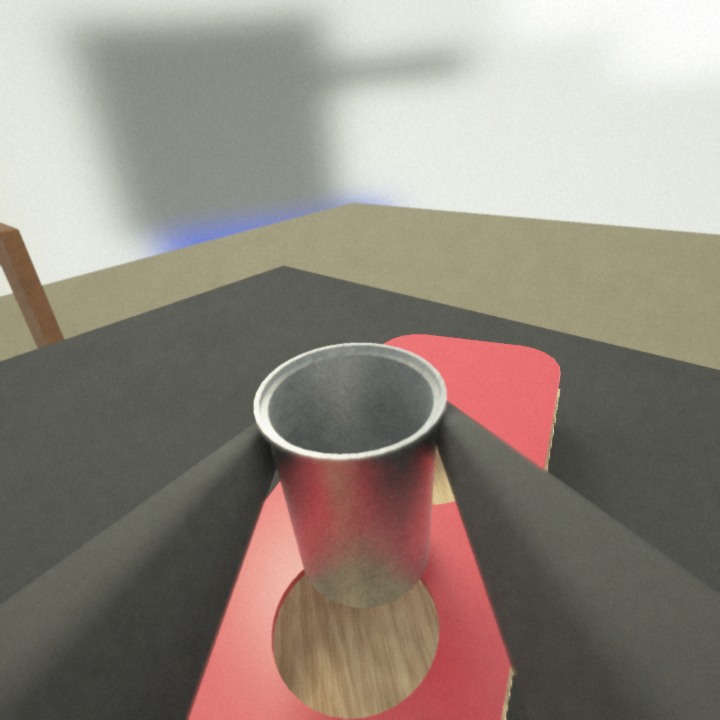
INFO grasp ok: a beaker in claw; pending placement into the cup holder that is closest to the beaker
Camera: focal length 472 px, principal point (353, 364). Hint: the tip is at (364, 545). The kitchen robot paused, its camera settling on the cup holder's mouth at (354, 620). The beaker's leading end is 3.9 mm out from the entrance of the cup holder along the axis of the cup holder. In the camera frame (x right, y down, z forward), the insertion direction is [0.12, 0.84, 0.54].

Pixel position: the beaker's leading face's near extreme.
(377, 606)
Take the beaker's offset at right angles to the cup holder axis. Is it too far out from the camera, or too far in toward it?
Too far out from the camera, 17.5 mm.
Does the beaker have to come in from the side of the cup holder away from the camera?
Yes
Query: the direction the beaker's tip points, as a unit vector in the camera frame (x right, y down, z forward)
[0.08, 0.84, 0.54]
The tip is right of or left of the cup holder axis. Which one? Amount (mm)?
6.2 mm right
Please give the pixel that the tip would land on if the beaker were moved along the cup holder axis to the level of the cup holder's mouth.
(366, 554)
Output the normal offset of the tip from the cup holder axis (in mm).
18.5
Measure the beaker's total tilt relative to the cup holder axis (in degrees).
2
